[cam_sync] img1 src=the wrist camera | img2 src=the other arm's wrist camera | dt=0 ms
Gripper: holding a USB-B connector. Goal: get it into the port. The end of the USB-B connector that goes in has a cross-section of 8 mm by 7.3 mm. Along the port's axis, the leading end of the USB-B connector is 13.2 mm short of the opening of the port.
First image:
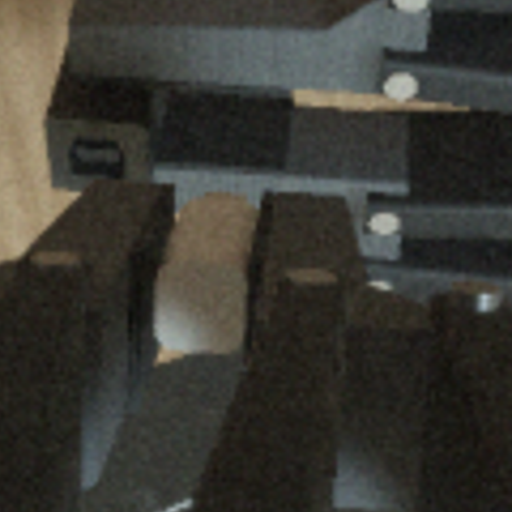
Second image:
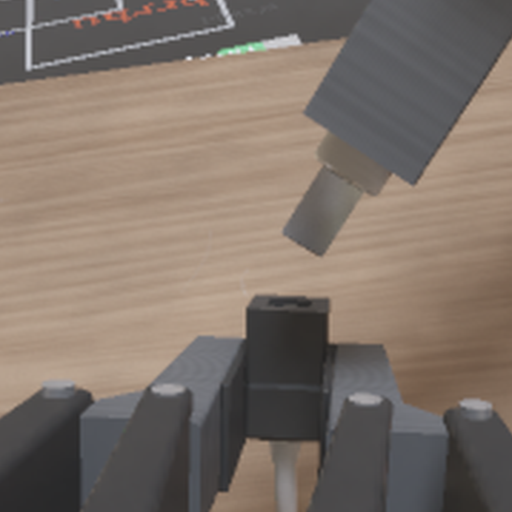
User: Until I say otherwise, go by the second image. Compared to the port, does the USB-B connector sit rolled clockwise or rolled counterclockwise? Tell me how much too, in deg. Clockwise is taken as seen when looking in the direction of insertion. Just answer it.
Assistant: Clockwise, 0.1°
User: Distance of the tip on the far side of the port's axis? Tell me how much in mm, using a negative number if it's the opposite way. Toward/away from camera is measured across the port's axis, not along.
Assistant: -20.3
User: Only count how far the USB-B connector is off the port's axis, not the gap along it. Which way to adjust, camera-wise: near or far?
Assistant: Far.
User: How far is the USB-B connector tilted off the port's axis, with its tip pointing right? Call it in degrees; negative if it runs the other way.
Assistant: -29.8
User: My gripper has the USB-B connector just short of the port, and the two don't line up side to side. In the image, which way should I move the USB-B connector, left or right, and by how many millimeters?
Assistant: Left, 1.8 mm
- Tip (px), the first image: [225, 218]
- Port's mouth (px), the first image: [97, 158]
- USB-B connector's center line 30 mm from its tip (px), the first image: [207, 282]
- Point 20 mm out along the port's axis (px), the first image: [72, 256]
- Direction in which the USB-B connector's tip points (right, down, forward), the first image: [0.04, -0.30, 0.95]
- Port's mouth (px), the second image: [289, 302]
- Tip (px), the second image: [302, 242]
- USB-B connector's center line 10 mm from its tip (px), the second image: [337, 187]
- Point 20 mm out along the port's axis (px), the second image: [293, 189]
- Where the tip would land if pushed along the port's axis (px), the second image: [299, 326]
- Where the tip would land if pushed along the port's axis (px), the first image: [235, 153]
